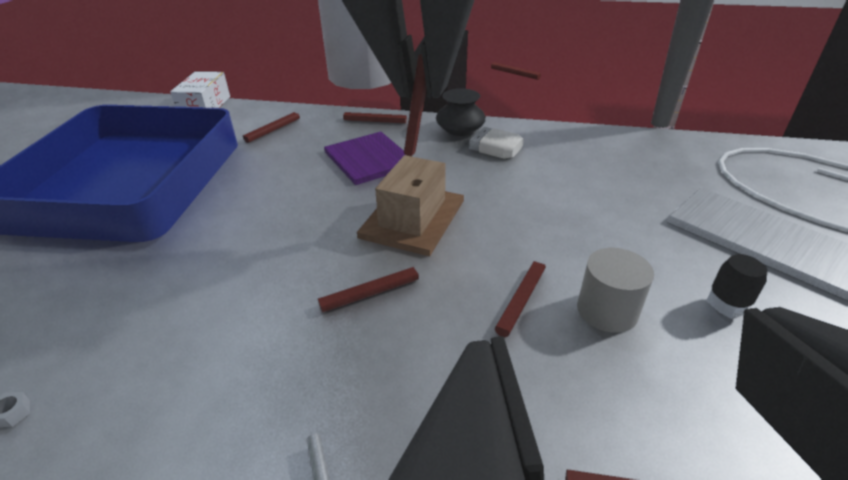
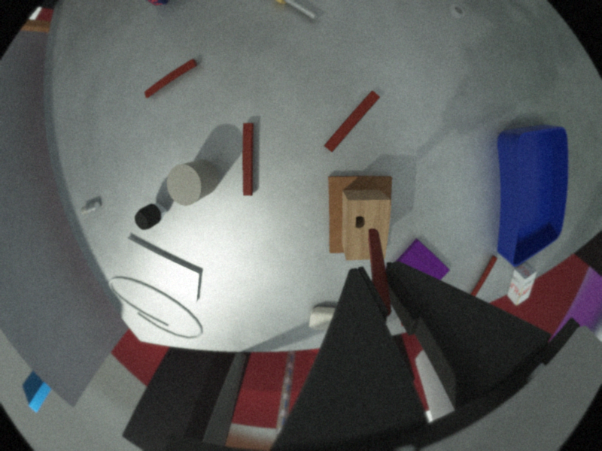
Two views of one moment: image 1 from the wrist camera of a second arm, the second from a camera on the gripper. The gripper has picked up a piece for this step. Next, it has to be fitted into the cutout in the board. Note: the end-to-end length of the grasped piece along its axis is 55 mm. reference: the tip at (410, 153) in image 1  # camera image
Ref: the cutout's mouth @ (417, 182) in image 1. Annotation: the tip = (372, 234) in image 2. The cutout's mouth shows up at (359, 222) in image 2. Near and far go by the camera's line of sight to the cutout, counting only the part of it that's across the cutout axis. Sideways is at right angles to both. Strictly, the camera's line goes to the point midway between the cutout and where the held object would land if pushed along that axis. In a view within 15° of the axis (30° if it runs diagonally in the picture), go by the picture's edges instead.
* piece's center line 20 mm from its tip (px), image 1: (415, 121)
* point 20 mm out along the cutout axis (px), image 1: (416, 153)
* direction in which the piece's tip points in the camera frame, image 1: [-0.16, 0.79, 0.59]
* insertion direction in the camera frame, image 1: [0.01, 0.79, 0.62]
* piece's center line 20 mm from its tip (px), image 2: (375, 255)
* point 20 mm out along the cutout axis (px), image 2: (366, 235)
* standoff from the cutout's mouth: 19.2 mm
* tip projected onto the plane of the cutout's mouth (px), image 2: (365, 221)
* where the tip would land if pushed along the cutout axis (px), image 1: (411, 181)

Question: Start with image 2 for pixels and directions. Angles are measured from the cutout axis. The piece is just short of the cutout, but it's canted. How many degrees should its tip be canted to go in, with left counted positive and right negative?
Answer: +10.1°

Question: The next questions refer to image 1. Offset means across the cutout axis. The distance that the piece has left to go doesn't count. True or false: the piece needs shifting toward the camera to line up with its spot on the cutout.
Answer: True

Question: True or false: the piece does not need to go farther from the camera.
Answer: True
